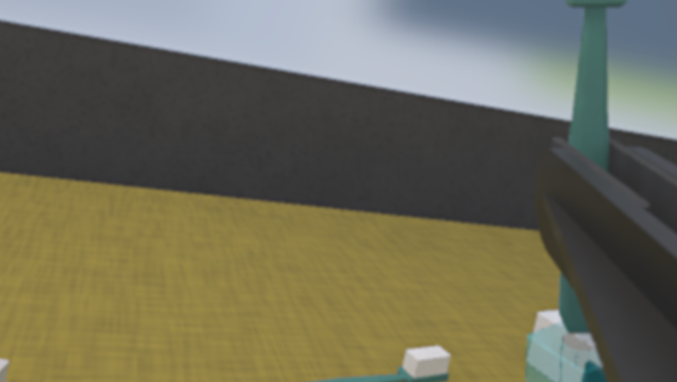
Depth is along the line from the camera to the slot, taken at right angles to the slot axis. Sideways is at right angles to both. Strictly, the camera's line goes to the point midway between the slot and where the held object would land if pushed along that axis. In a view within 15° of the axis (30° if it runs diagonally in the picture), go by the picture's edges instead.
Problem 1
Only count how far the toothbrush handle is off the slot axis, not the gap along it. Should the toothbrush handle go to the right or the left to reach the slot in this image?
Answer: The right
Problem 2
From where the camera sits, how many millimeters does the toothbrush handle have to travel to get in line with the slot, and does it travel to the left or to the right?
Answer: 2 mm, to the right
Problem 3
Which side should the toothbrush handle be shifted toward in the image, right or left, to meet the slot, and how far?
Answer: Right, 2 mm
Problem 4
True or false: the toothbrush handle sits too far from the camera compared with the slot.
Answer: True
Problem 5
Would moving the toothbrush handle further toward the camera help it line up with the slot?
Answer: Yes
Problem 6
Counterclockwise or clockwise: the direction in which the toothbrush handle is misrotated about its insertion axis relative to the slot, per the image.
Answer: clockwise
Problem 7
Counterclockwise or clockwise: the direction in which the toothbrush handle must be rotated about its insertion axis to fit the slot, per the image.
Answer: counterclockwise
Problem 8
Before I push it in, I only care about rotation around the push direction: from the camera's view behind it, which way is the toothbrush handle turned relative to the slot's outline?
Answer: Clockwise
